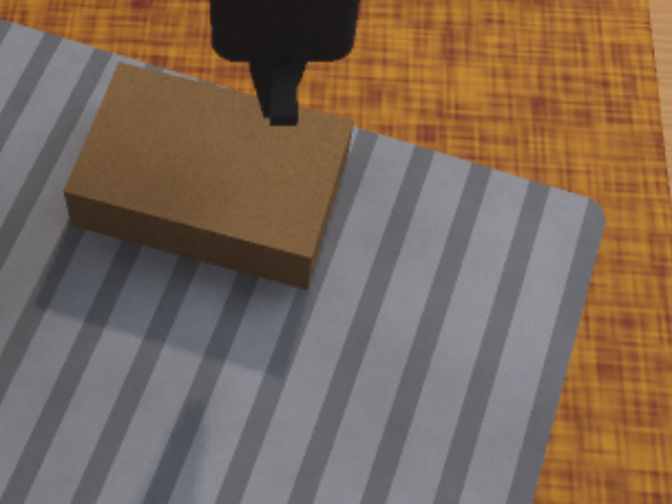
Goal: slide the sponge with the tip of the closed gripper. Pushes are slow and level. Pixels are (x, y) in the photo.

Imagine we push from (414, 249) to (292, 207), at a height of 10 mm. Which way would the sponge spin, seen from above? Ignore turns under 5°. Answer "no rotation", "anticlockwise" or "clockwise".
no rotation
